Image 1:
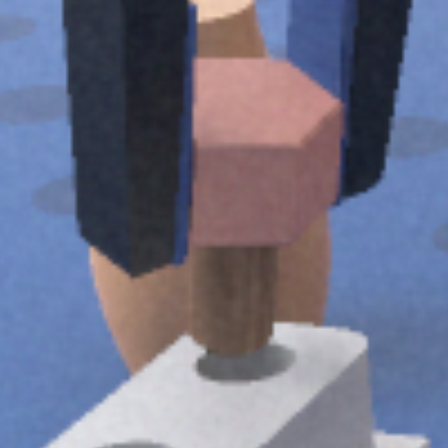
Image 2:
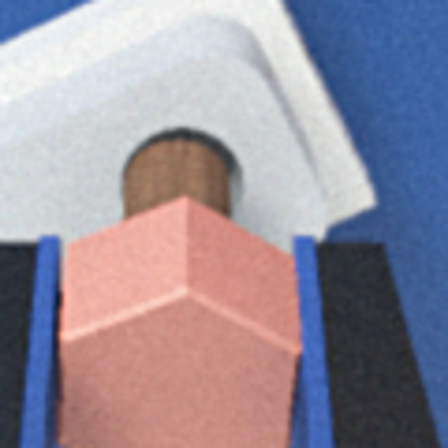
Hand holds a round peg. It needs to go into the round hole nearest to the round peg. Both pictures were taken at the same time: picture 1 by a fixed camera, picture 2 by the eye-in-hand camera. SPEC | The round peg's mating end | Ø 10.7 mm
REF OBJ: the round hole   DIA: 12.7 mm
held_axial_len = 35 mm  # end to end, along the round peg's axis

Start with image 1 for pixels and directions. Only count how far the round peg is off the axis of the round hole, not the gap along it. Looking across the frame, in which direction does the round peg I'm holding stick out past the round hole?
To the left.
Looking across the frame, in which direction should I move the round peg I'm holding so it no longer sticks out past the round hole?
To the right.
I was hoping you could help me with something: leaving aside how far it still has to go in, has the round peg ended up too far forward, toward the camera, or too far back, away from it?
back
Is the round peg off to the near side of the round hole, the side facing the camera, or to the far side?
far
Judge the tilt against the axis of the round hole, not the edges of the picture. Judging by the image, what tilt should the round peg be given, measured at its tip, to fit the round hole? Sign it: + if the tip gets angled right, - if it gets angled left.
7°
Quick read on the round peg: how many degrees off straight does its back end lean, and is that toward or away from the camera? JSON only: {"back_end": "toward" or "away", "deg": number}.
{"back_end": "toward", "deg": 12}
